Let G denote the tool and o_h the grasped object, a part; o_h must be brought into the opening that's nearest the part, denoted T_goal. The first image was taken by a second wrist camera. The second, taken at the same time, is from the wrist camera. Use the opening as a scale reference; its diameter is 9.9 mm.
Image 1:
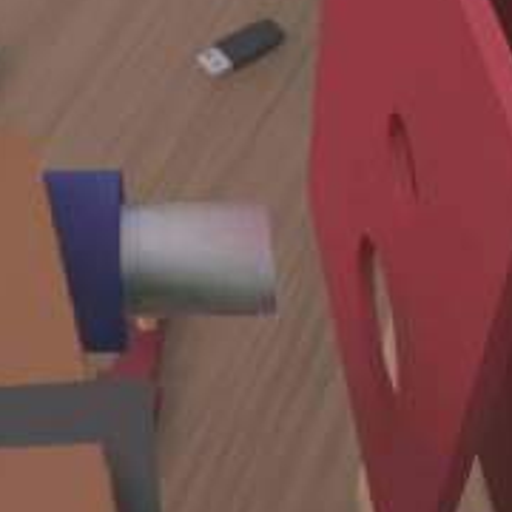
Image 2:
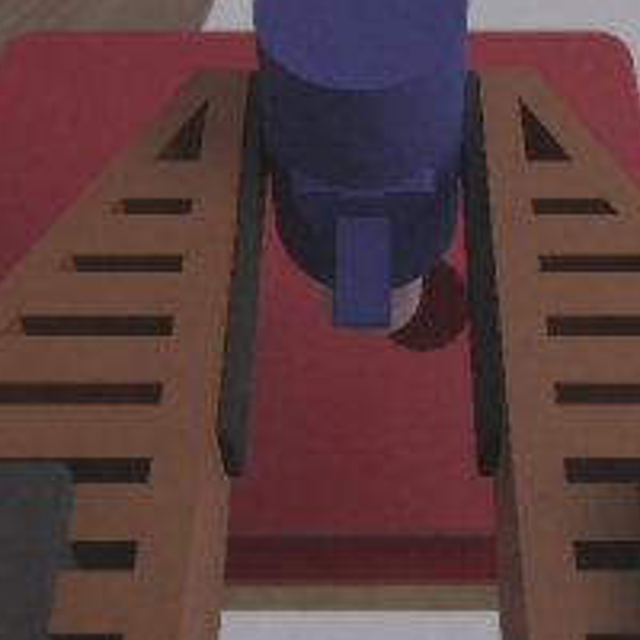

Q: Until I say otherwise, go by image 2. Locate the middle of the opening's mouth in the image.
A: [421, 301]
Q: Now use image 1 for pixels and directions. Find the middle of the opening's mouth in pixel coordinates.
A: [401, 169]
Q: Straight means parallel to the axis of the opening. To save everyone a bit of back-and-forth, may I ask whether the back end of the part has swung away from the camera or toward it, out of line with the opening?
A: Away
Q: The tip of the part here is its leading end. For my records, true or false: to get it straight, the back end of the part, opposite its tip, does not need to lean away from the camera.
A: True
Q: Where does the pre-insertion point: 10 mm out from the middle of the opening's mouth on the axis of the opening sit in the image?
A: [283, 176]
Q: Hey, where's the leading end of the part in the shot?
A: [270, 257]
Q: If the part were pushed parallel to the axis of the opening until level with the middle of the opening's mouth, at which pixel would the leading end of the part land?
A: [408, 250]
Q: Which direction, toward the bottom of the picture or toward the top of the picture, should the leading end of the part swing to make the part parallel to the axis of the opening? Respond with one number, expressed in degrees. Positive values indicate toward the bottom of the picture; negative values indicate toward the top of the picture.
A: -2.0
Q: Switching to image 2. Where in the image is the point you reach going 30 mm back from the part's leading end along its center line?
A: [362, 76]
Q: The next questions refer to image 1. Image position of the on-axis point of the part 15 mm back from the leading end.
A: [99, 259]
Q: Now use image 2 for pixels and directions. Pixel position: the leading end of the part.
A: [369, 288]
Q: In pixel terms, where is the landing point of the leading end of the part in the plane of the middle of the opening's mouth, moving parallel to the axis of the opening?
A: [370, 348]
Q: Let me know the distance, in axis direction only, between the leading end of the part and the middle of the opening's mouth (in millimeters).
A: 11.7 mm
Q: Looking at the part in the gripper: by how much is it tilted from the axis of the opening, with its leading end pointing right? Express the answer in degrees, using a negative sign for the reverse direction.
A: +0.4
